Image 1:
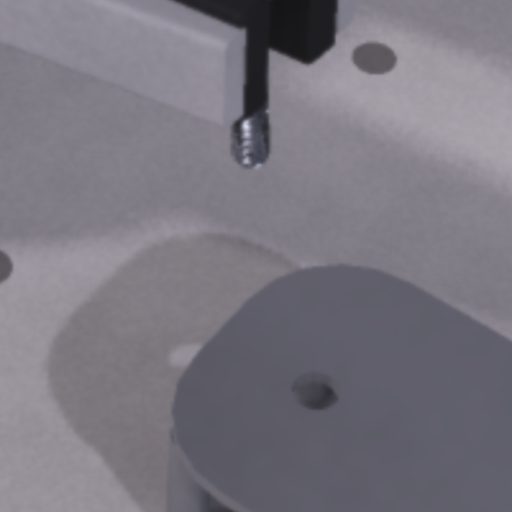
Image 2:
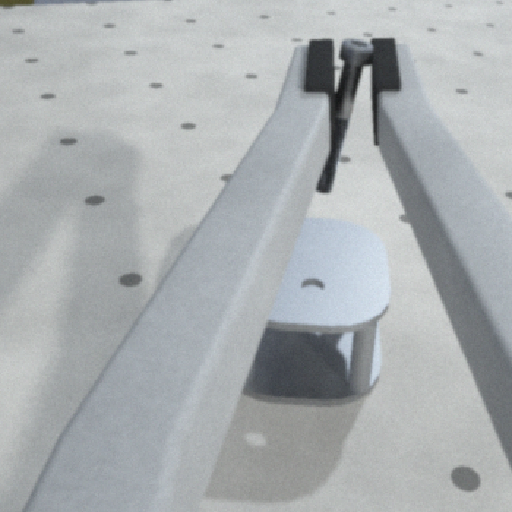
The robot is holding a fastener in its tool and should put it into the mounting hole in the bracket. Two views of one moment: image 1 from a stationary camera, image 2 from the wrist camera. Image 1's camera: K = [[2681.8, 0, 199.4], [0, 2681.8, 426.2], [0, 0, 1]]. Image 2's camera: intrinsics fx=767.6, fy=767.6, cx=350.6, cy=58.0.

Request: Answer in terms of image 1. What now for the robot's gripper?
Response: Swing the fastener's back end 4° right and 7° to the far side, pivoting on its leading end. Shift the fastener 9.7 mm right and 5.7 mm to the near side. Then slide it straight in.
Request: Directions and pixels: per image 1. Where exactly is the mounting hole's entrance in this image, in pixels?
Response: (316, 390)
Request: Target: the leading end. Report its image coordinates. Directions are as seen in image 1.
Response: (250, 154)
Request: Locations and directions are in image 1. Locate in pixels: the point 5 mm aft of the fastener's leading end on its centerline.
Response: (250, 124)
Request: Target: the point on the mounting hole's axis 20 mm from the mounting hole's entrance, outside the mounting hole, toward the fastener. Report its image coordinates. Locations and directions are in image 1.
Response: (331, 274)
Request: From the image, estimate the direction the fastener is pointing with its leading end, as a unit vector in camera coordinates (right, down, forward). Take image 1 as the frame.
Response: [0.03, 0.50, 0.87]
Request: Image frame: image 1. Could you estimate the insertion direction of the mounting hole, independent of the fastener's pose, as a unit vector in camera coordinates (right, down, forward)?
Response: [-0.05, 0.60, 0.80]
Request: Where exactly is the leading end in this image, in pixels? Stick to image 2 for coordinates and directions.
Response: (322, 188)
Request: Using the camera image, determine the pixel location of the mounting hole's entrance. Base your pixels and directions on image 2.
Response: (312, 285)
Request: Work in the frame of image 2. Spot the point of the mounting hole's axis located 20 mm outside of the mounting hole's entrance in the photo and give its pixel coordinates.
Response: (320, 207)
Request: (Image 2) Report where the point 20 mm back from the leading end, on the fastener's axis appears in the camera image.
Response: (345, 97)
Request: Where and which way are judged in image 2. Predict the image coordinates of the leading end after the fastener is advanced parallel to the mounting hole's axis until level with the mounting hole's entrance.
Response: (310, 317)
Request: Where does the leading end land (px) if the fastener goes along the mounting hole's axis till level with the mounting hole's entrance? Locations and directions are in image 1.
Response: (233, 340)
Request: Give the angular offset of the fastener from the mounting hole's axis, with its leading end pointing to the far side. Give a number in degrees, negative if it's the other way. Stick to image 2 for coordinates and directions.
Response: -1
